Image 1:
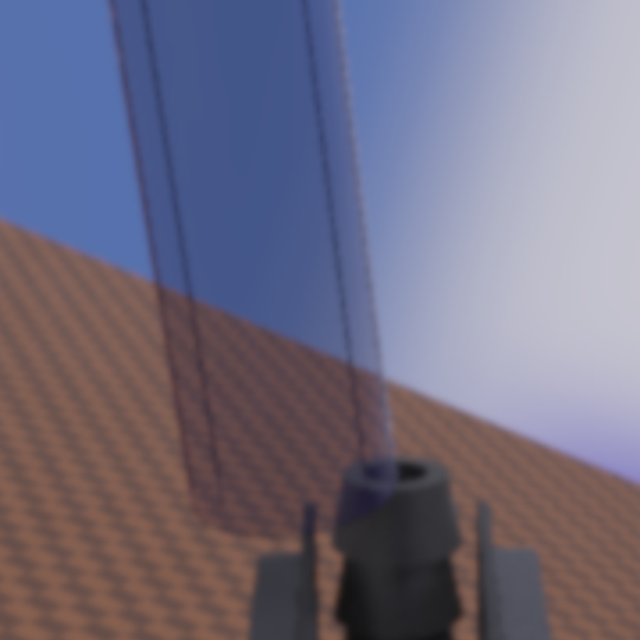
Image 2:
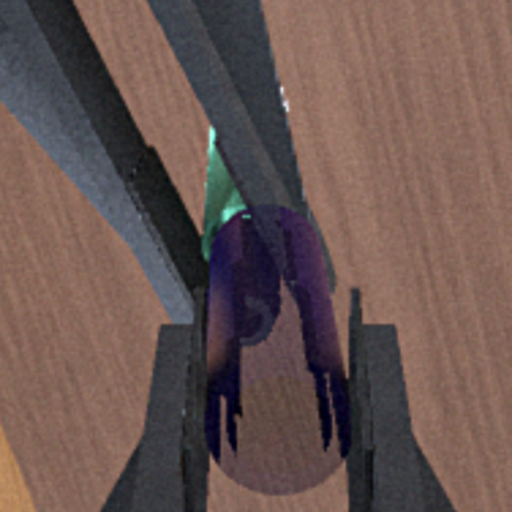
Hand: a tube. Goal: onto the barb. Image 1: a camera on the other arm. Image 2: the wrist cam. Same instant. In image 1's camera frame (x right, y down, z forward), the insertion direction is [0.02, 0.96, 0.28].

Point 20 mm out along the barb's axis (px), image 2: (242, 404)
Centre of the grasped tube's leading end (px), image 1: (294, 491)
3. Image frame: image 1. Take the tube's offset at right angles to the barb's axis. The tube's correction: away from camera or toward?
Away from the camera.
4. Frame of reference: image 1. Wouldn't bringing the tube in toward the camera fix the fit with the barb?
No
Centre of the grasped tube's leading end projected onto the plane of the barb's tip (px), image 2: (266, 253)
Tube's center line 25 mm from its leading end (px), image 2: (271, 325)
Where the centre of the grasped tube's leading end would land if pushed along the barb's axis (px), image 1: (294, 508)
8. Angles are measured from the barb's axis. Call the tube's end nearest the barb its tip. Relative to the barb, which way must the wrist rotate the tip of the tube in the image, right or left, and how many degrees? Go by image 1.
Left, 5 degrees
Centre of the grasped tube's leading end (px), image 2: (266, 257)
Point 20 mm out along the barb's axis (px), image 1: (390, 189)
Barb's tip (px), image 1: (395, 472)
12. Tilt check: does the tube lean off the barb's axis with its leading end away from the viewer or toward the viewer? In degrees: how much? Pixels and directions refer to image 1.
7° away
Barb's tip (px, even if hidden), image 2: (244, 321)
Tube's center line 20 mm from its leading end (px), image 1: (253, 208)
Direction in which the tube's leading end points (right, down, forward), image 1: [0.12, 0.91, 0.40]
